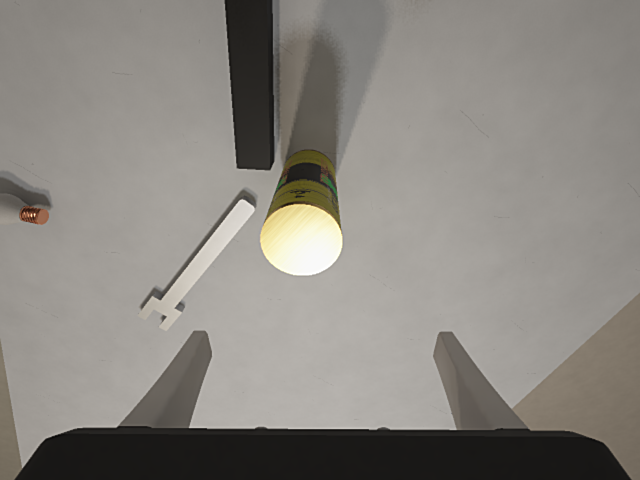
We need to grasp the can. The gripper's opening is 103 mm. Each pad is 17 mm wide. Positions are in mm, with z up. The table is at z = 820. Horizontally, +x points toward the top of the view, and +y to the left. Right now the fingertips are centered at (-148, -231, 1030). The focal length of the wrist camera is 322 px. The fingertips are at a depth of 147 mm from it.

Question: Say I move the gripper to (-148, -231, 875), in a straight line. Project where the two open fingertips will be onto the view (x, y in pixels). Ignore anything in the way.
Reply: (263, 206) and (381, 206)

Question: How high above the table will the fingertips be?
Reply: 55 mm

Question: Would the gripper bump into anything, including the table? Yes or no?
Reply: Yes

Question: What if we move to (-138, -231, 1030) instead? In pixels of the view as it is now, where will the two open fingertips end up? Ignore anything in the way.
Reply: (206, 327) and (439, 328)

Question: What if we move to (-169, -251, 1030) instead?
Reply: (258, 374) and (469, 375)

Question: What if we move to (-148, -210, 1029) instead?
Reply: (167, 340) and (390, 341)

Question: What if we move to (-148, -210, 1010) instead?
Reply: (181, 312) and (381, 313)

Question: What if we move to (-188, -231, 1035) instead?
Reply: (220, 405) and (423, 406)

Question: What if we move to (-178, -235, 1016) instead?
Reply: (236, 362) and (425, 363)

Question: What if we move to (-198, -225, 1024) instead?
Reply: (218, 398) and (405, 399)

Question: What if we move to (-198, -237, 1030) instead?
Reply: (237, 409) and (430, 410)
